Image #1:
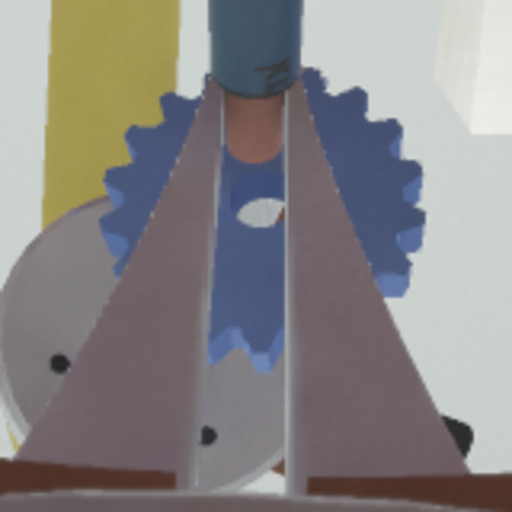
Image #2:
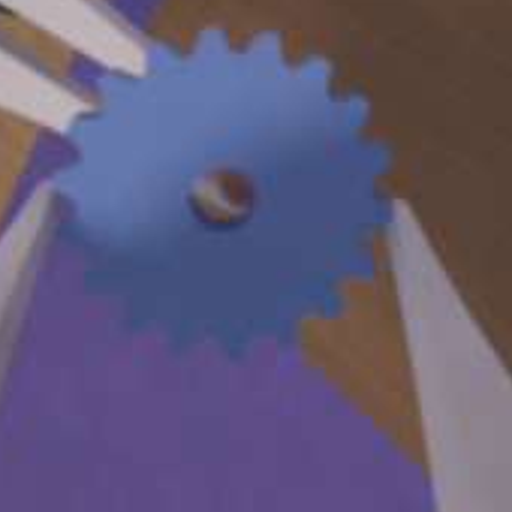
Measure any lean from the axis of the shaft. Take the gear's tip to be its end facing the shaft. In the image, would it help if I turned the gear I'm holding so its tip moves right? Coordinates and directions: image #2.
Yes
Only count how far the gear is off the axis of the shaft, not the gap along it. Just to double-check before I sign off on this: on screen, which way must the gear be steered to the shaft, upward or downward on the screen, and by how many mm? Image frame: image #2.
Downward, 1.6 mm
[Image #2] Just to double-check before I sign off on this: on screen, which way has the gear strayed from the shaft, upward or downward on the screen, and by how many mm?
Upward, 1.6 mm
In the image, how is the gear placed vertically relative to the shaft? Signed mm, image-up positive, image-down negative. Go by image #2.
+1.6 mm
